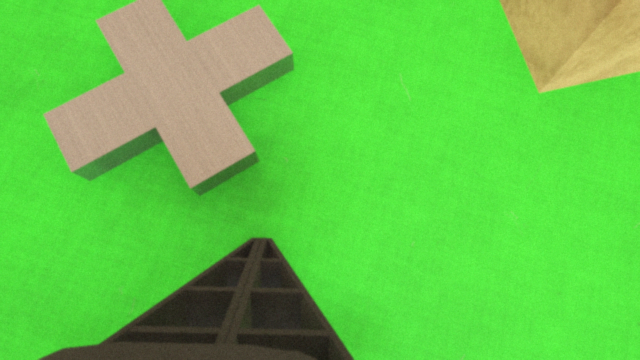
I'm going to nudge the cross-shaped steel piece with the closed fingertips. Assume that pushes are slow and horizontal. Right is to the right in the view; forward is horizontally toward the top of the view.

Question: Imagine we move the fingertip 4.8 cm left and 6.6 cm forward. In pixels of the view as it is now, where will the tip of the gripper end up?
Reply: [156, 98]

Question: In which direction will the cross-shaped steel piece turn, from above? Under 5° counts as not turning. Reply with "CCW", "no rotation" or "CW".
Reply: CW

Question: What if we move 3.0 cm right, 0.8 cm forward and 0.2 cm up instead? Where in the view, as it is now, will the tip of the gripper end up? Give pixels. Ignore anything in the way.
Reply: [339, 234]

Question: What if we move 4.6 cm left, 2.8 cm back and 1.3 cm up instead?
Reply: [115, 337]
